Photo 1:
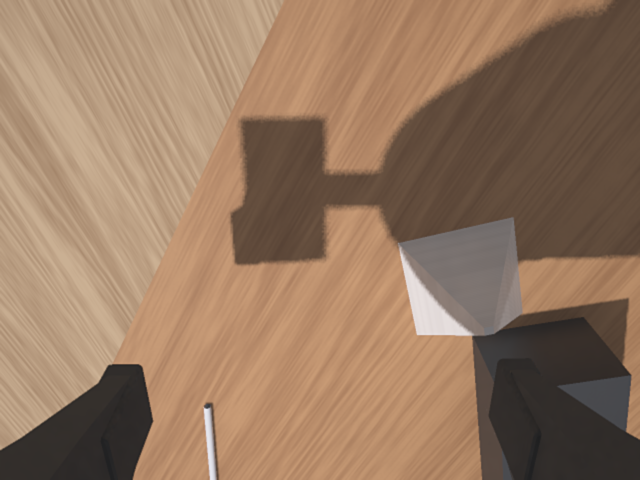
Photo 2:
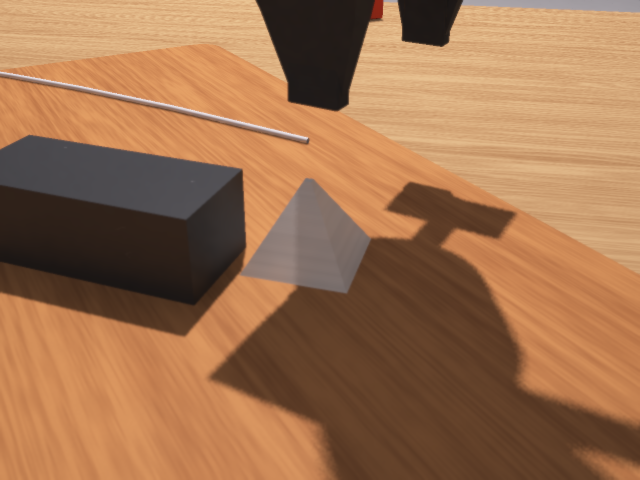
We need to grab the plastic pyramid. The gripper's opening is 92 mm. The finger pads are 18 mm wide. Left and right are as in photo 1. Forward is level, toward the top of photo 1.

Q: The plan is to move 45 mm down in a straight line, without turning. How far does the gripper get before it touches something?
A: About 29 mm
